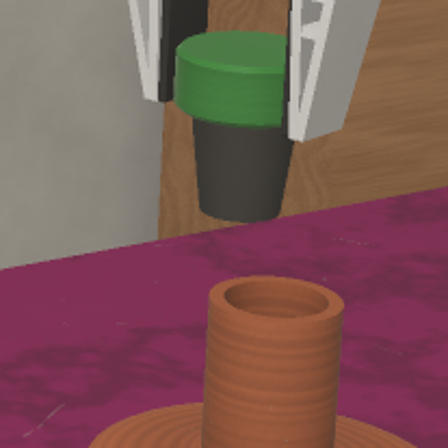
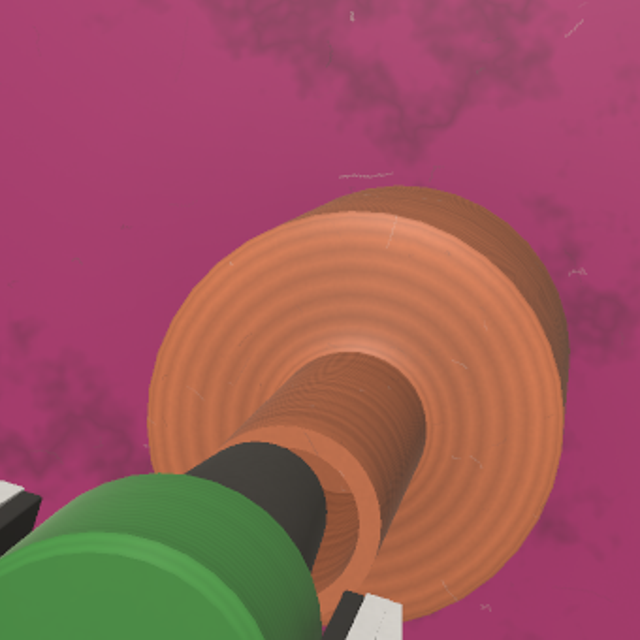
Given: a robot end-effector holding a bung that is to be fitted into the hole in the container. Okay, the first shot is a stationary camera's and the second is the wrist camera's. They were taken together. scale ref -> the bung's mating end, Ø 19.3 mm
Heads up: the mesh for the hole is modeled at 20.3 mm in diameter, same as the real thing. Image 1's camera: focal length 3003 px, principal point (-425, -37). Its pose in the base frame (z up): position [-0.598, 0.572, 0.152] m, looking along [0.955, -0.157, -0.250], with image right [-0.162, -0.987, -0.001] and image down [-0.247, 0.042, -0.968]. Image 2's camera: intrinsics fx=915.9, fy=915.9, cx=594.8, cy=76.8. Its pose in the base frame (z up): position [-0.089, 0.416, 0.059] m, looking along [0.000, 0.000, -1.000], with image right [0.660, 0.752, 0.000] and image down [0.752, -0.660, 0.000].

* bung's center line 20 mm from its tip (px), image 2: (168, 624)
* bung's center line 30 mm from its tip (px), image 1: (248, 59)
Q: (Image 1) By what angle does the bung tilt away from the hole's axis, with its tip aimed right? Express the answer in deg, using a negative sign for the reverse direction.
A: 0
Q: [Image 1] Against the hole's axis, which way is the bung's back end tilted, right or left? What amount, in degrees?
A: 0 degrees
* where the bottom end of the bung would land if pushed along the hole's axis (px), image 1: (233, 313)
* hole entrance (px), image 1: (276, 299)
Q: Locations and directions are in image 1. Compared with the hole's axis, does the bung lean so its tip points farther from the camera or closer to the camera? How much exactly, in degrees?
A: 0 degrees
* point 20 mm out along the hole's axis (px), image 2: (218, 614)
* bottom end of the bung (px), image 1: (239, 209)
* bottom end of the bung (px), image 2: (255, 512)
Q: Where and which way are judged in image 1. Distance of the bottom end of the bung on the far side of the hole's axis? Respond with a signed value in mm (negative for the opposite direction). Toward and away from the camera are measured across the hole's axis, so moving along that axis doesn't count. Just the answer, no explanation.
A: -10
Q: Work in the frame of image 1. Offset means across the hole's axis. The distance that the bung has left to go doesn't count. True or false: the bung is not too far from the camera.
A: True
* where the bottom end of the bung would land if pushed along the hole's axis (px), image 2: (316, 435)
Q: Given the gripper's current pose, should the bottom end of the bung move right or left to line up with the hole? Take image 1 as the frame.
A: right
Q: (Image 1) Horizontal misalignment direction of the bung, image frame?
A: left
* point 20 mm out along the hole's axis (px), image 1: (282, 202)
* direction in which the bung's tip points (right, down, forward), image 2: [0.00, 0.00, 1.00]
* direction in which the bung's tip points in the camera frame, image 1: [0.00, 0.97, 0.25]
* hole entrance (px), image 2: (281, 524)
